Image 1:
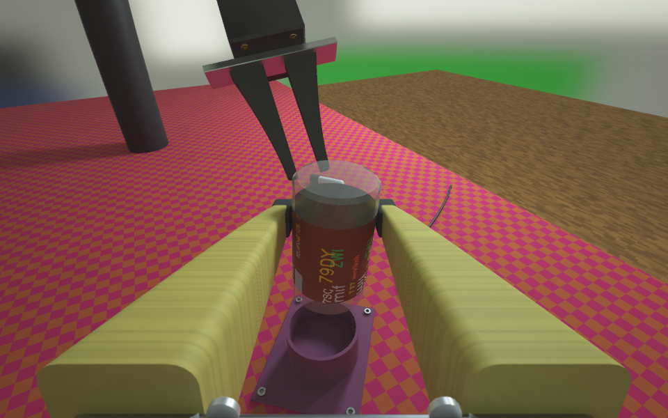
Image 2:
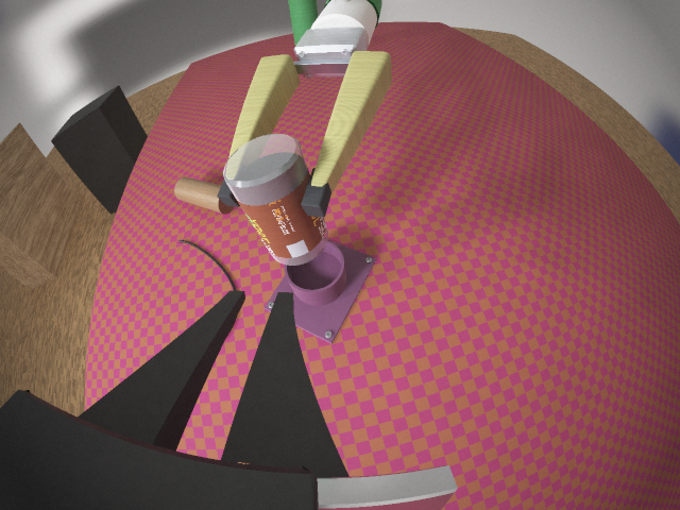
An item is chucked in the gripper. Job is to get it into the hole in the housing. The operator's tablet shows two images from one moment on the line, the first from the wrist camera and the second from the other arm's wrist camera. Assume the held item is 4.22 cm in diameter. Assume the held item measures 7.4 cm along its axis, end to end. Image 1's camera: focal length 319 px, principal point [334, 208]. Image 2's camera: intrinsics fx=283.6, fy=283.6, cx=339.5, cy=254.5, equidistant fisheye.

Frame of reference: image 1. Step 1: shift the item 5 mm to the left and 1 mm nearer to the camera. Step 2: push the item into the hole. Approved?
No. Swing the item's back end 5° to the left, pivoting on its lower end. Then make that move, and guide it straight in.
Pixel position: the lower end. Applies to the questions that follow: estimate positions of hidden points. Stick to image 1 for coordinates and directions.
[328, 287]
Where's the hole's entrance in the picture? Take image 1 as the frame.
[322, 325]
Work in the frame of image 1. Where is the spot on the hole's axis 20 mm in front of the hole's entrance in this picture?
[321, 304]
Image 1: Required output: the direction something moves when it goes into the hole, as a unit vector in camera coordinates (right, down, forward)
[0.02, 0.84, 0.54]
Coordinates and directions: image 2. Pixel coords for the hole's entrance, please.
[313, 264]
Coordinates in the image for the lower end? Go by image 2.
[298, 240]
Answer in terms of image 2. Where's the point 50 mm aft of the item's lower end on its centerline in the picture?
[274, 188]
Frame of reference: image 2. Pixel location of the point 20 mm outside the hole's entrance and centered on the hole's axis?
[309, 250]
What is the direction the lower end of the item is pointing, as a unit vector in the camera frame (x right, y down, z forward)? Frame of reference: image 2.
[0.16, 0.54, 0.82]
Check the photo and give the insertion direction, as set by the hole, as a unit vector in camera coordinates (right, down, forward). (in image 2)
[0.09, 0.52, 0.85]
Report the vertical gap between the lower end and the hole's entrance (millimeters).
34 mm
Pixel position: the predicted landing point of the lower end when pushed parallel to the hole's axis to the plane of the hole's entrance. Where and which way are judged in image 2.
[307, 264]
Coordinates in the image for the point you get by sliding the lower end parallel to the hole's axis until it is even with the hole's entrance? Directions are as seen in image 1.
[329, 324]
